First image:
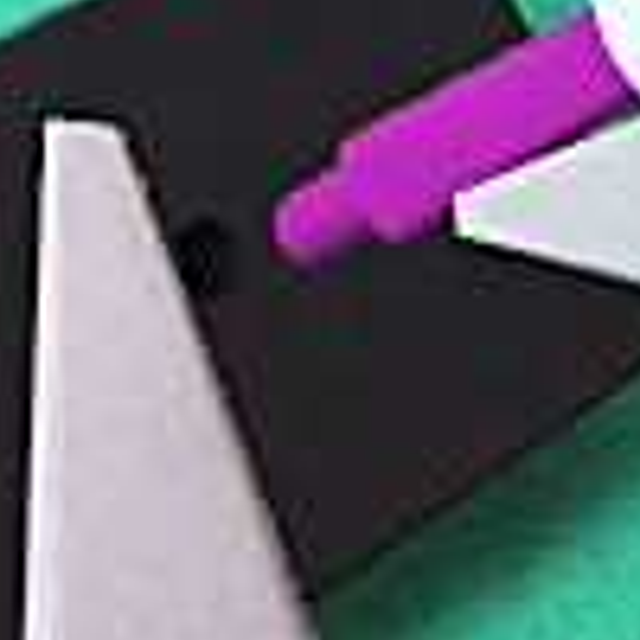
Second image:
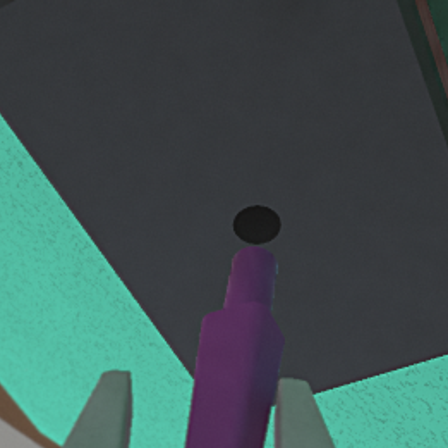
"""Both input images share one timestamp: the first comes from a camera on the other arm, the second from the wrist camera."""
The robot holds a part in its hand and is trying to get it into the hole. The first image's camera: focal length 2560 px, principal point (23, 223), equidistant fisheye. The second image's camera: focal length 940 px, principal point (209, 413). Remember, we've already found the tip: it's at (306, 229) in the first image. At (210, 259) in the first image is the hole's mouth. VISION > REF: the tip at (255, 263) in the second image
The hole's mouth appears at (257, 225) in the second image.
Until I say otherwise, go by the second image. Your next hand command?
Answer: Tilt the part's tail end 6.2° right, pivoting on its tip. Move the part 1.9 mm away from the camera. Then slide it straight in.

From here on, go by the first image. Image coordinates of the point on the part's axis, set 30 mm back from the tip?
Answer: (589, 68)

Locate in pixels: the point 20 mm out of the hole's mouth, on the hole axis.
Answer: (375, 199)

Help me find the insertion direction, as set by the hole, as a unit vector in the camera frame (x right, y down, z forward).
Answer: [-0.44, 0.19, 0.88]

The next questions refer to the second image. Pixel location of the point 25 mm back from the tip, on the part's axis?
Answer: (225, 439)

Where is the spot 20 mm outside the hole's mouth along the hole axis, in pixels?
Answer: (257, 347)

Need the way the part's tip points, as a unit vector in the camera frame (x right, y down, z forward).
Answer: [0.14, -0.74, 0.65]

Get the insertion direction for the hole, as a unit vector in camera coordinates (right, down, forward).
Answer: [0.03, -0.75, 0.66]

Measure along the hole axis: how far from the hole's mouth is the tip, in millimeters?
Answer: 9.2 mm

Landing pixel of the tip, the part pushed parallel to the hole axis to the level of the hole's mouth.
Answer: (255, 211)

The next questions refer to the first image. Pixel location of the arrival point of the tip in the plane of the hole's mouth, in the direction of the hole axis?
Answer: (234, 255)
